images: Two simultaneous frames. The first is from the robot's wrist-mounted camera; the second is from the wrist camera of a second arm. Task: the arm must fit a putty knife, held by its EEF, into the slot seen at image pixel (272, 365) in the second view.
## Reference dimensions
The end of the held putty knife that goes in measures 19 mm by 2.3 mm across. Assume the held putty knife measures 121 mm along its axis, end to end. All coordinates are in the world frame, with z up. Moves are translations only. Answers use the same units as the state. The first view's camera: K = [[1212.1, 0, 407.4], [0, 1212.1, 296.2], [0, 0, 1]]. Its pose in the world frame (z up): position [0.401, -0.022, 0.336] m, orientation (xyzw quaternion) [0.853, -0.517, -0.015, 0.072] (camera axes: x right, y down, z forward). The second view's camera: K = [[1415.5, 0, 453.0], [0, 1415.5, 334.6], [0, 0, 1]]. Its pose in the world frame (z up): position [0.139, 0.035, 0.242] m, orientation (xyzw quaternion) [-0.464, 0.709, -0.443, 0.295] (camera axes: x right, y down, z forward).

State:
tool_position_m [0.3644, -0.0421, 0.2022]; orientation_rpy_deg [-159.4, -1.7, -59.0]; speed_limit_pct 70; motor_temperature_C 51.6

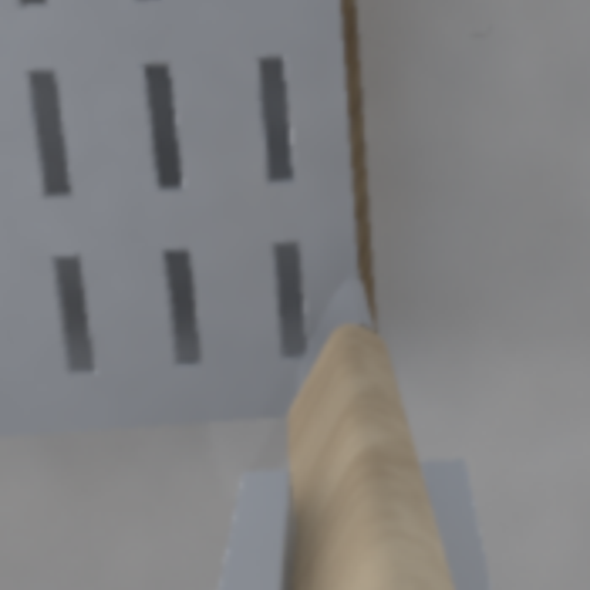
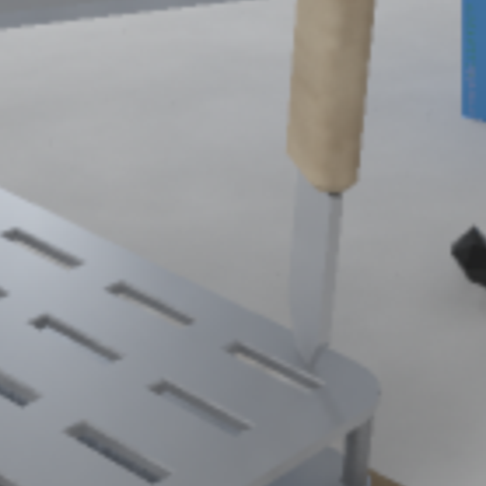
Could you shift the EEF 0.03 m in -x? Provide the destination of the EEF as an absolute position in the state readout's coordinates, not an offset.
[0.3344, -0.0421, 0.2022]
